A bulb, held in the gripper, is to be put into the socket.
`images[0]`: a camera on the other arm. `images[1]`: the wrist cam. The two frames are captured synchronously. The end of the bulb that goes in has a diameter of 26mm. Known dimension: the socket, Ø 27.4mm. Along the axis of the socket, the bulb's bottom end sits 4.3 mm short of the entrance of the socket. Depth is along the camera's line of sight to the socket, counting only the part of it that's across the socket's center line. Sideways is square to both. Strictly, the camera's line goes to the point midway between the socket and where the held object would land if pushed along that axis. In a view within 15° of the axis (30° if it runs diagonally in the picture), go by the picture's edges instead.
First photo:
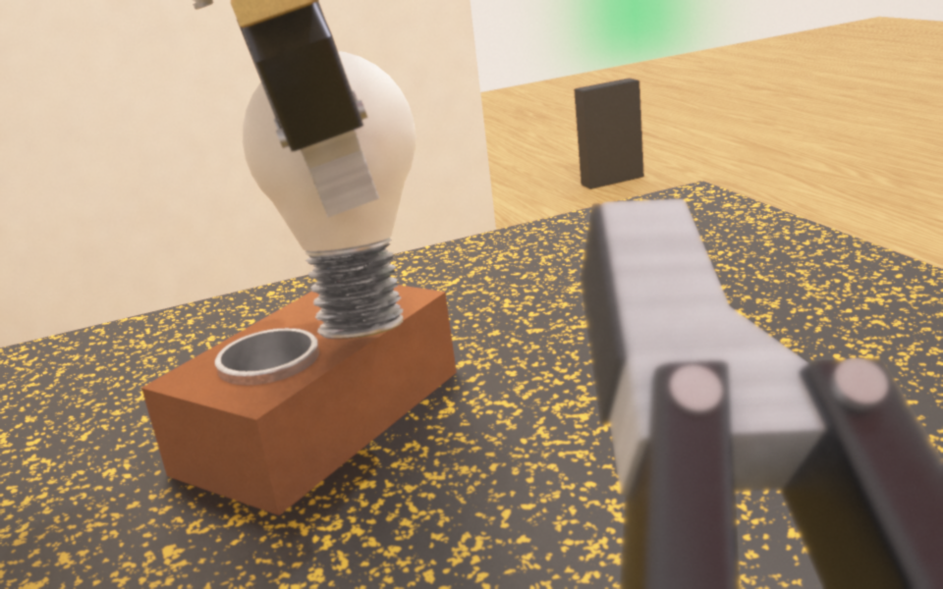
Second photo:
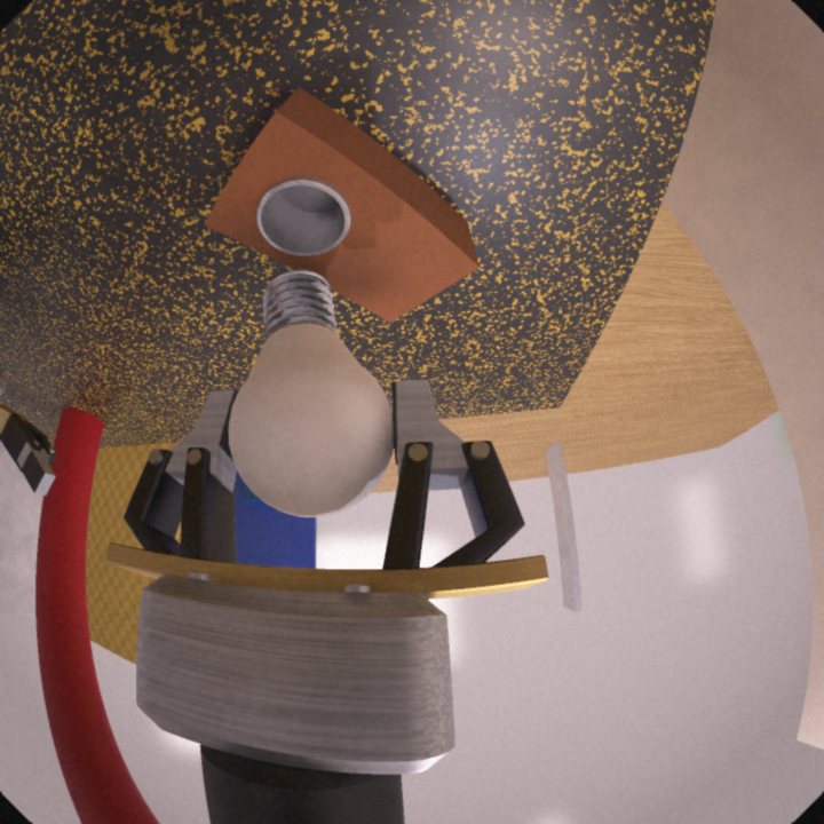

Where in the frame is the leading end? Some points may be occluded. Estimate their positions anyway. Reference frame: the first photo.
(361, 328)

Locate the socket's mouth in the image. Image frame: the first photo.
(266, 350)

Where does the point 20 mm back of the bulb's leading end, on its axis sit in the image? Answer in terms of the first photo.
(350, 262)

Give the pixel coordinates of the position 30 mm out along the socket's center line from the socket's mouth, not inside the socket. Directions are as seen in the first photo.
(245, 257)

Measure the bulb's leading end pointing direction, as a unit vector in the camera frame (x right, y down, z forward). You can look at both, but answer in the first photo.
[0.14, 0.97, 0.20]

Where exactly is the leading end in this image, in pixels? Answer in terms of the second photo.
(297, 293)

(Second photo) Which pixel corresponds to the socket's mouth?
(302, 221)

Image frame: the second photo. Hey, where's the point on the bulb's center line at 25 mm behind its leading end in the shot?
(301, 346)

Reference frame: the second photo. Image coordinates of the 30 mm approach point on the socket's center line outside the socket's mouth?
(284, 286)

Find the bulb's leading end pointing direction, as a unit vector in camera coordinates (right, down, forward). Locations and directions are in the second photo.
[-0.24, -0.90, 0.37]

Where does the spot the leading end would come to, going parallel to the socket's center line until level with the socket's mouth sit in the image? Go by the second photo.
(299, 285)

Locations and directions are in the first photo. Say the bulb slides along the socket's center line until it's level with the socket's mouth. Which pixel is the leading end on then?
(364, 341)

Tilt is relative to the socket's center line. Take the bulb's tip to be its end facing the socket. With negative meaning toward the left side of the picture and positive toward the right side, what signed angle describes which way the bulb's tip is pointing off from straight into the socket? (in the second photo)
-10.6°

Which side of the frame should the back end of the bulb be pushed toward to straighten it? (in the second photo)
Left

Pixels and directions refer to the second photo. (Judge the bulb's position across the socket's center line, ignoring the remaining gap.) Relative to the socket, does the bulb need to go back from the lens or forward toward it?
Forward toward the lens, 30 mm.

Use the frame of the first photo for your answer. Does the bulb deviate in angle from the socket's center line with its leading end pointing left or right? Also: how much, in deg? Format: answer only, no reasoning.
1.4° left

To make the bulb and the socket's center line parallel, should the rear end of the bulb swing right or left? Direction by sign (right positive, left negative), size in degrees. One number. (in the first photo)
-1.4

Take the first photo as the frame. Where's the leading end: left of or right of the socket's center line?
Right
